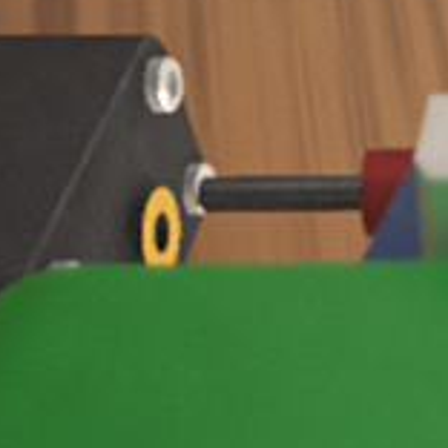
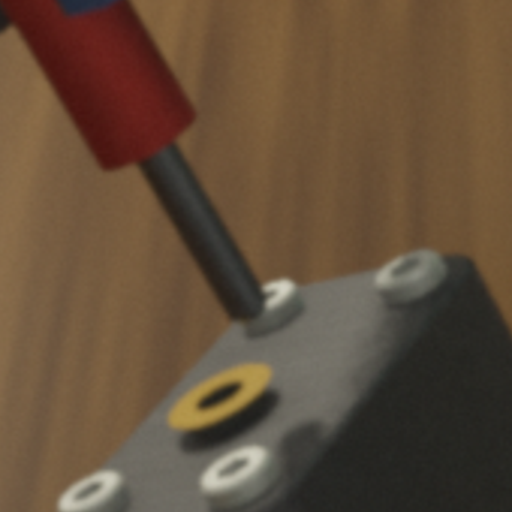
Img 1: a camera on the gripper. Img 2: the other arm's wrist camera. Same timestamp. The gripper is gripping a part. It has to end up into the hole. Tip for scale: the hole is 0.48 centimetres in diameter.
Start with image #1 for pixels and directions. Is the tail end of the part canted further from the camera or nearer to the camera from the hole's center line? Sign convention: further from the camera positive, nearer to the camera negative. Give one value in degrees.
2
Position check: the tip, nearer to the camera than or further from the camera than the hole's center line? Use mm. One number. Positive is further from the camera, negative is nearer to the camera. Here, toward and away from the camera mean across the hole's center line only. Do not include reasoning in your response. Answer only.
-5.8
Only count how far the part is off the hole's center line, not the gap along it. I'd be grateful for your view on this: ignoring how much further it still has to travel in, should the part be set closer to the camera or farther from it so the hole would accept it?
farther
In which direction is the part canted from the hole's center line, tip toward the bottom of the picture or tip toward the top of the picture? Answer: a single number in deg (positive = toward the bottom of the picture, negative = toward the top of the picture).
0
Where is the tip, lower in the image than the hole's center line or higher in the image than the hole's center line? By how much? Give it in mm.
4.1 mm higher
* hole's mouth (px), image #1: (161, 232)
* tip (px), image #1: (200, 194)
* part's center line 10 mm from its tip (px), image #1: (294, 193)
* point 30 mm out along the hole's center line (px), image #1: (427, 231)
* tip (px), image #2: (252, 314)
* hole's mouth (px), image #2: (219, 396)
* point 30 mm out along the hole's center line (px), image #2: (58, 105)
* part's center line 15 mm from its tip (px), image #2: (165, 169)
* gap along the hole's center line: 6.5 mm
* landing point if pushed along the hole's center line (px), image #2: (287, 377)
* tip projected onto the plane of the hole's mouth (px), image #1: (140, 195)
